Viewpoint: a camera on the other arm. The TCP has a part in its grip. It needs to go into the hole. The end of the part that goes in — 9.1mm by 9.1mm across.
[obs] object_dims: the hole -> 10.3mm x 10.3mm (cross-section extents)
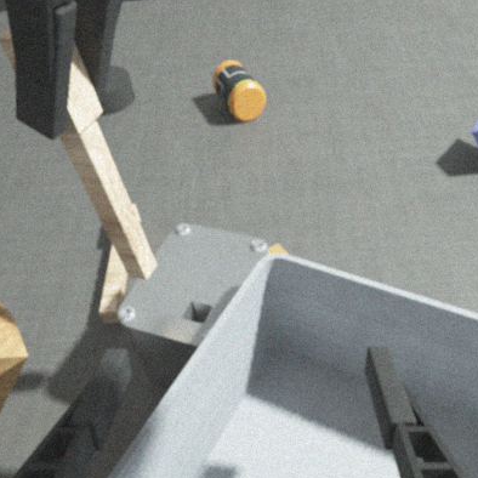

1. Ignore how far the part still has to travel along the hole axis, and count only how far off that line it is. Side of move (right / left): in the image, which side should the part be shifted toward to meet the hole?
Right

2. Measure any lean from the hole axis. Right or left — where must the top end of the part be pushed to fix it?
It must be pushed to the right.

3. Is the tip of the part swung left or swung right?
It's swung right.

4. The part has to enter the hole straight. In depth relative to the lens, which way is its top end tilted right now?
Away from the lens

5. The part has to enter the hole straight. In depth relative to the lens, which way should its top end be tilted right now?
Toward the lens

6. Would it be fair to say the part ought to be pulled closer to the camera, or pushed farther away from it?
pulled

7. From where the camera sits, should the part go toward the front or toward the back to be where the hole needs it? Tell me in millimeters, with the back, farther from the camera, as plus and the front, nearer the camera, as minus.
-13 mm

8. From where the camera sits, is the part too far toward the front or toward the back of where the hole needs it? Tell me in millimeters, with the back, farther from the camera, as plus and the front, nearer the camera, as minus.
+13 mm
